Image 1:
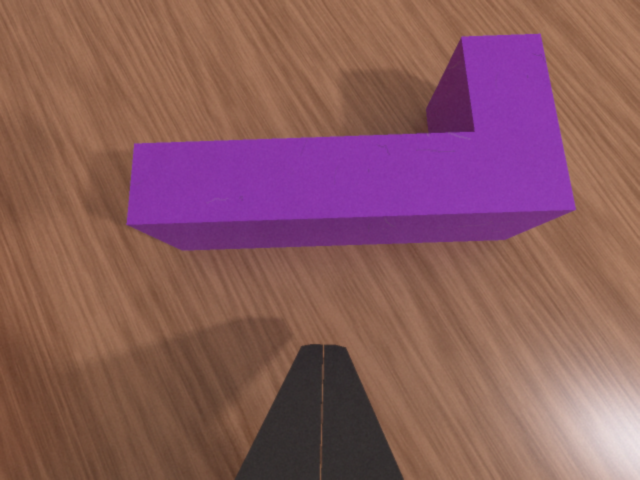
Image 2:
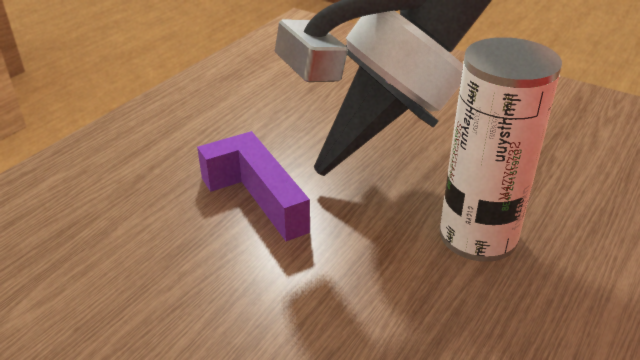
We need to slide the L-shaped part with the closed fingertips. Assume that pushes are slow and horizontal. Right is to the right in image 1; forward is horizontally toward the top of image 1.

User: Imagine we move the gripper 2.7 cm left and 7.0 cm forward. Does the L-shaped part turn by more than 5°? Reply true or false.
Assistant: true

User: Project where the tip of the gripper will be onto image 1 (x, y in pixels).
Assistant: [228, 90]
